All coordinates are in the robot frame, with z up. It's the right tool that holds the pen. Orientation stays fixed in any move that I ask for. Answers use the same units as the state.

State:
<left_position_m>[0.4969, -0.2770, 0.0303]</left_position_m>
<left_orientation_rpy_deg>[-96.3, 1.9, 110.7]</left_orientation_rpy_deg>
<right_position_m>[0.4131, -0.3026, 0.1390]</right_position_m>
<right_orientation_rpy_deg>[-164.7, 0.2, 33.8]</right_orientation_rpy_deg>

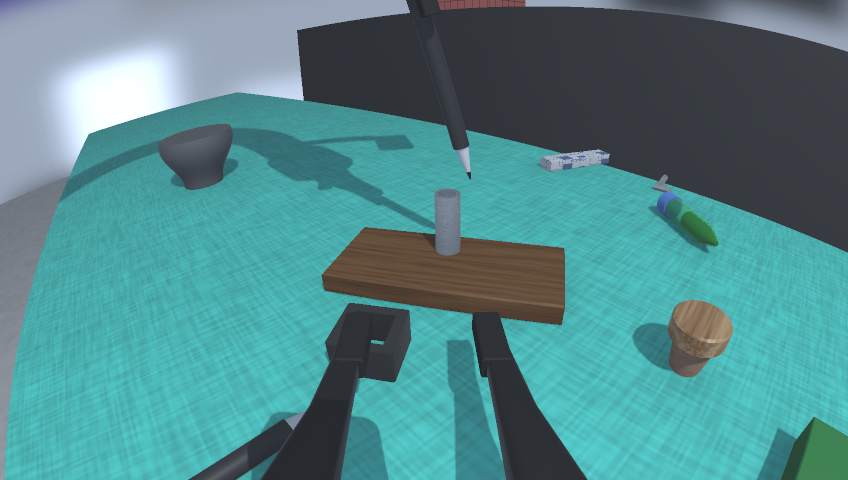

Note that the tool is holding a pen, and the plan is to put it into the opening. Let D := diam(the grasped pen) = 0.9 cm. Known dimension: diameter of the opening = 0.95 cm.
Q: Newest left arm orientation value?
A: [-96.3, 1.9, 110.7]
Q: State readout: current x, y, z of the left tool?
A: [0.4969, -0.2770, 0.0303]
